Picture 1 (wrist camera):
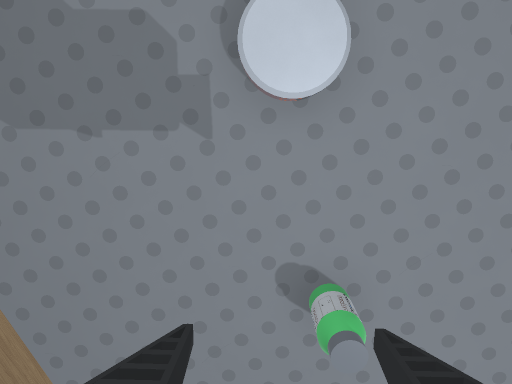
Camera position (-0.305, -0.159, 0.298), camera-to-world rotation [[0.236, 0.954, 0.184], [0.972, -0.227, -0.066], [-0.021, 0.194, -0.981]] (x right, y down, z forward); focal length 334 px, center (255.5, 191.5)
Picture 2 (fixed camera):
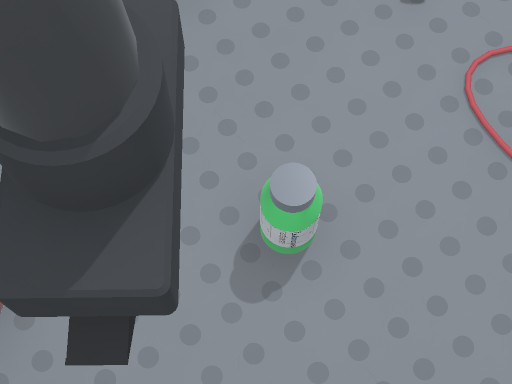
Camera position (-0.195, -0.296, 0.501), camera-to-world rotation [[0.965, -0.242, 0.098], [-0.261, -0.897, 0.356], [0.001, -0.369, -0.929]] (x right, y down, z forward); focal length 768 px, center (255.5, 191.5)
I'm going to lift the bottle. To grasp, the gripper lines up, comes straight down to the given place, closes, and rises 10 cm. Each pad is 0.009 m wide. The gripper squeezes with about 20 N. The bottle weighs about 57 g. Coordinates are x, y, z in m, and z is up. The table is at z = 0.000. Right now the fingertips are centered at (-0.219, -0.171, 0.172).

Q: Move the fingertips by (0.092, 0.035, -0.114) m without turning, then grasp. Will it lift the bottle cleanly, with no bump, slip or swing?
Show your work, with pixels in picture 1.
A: Open fingertips: (295, 339) and (390, 341)
Their height above the table: 0.059 m
Way in: clear.
The fingers overlap it by 0.020 m from their tips.
Width at the pads: 0.034 m
Once gripped, the pads press on it about 30° from head-on.
Weight: about 57 g
Center of mass: (336, 323), 0.001 m horizontally from the middle of where it's gripped
The pads can hold that.
Answer: Yes.
